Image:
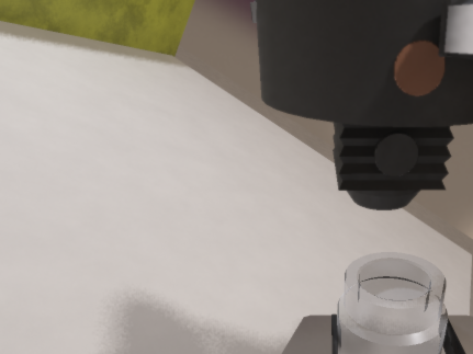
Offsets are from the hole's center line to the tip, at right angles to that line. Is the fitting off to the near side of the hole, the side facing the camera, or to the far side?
near
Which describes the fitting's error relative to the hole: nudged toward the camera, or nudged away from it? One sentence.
It's nudged toward the camera.
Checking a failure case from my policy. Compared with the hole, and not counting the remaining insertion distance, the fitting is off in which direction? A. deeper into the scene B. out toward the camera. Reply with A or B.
B
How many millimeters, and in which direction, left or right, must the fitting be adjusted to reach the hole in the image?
4.1 mm, right
